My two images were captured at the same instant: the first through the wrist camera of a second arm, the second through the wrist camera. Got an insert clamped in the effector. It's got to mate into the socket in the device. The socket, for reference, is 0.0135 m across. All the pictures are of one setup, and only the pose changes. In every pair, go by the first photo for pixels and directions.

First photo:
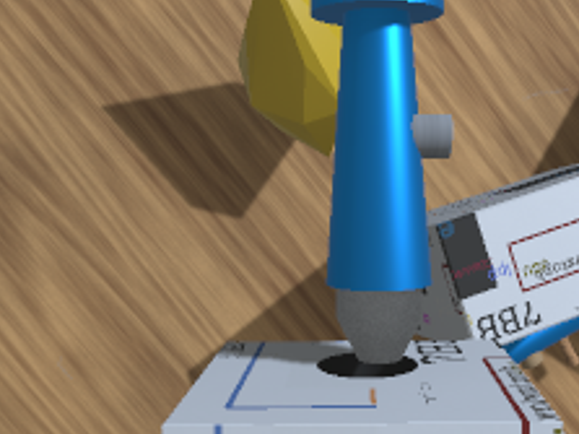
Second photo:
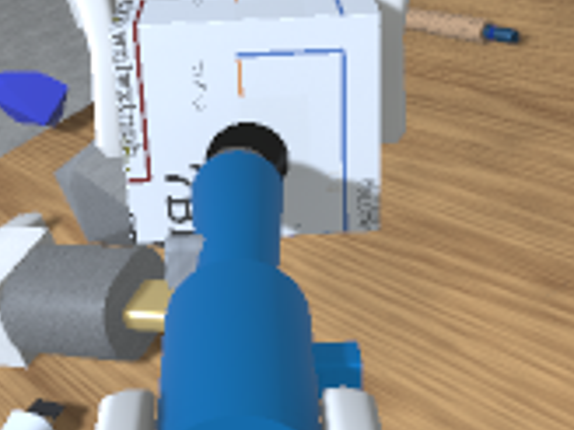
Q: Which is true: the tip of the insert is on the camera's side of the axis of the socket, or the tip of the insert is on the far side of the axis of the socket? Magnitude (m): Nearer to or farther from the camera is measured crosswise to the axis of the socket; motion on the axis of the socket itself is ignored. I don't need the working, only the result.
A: 0.0004 m to the far side

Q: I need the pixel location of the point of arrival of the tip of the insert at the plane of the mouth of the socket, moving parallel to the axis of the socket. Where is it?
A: [379, 363]

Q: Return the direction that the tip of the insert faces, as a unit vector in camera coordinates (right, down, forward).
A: [0.01, 1.00, 0.06]

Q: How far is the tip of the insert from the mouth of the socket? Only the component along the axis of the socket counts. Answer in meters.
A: 0.0007 m

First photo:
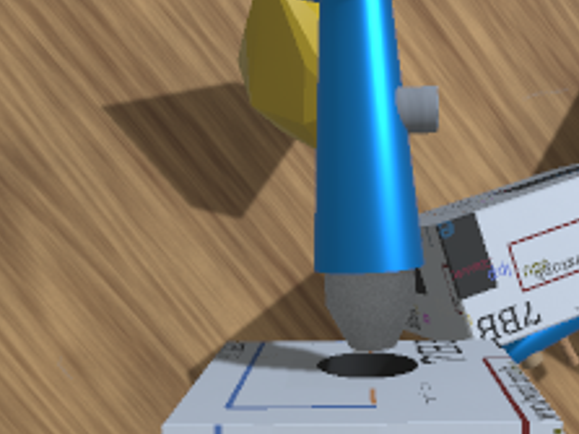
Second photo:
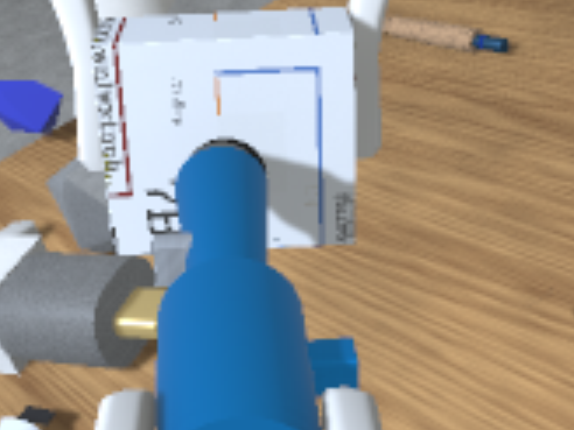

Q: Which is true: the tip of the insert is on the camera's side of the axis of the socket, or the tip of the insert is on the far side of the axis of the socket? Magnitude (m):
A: 0.0045 m to the camera's side

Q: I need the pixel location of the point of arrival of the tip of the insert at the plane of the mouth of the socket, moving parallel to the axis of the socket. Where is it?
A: [373, 373]

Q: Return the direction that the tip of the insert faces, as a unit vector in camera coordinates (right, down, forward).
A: [0.05, 1.00, 0.04]

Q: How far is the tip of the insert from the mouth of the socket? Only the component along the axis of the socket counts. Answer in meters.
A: 0.0036 m

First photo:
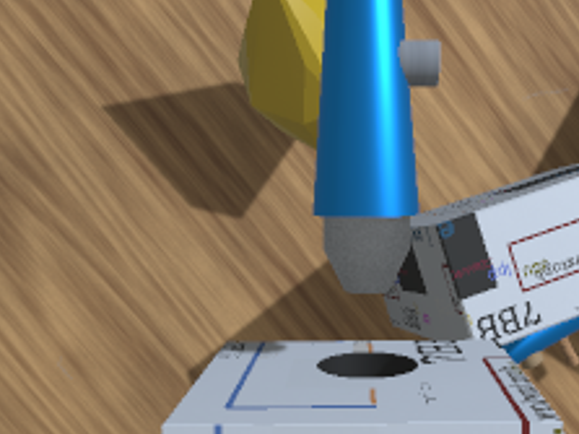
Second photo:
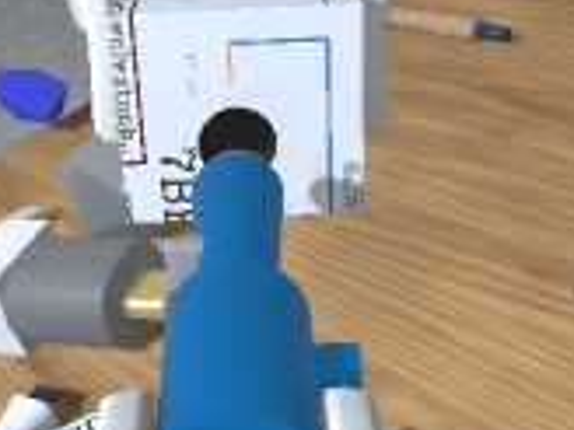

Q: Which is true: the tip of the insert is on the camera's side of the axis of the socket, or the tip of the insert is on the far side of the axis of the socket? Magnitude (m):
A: 0.0000 m

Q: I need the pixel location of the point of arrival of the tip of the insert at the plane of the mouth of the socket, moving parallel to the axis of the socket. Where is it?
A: [367, 364]

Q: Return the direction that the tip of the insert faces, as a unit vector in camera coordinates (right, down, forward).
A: [0.01, 1.00, 0.06]

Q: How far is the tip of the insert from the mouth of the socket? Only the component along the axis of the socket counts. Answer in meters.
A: 0.0103 m
